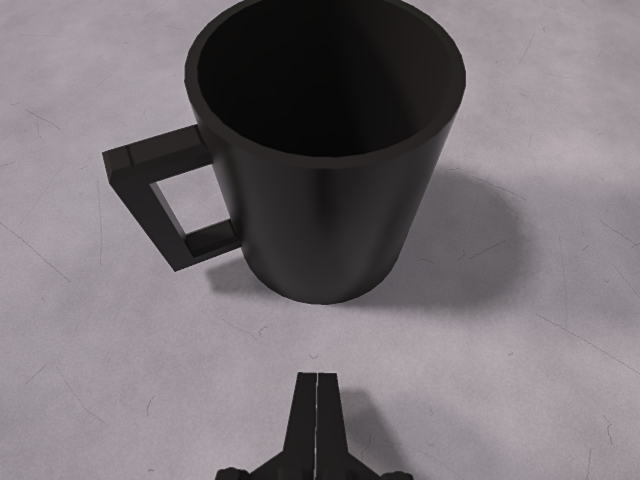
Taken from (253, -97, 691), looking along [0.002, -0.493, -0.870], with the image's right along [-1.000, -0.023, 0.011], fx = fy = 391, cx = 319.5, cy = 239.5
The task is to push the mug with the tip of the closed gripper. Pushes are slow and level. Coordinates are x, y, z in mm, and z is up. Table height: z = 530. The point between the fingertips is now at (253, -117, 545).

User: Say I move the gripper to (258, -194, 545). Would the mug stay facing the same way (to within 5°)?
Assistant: Yes.

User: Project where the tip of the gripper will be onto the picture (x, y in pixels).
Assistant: (310, 212)
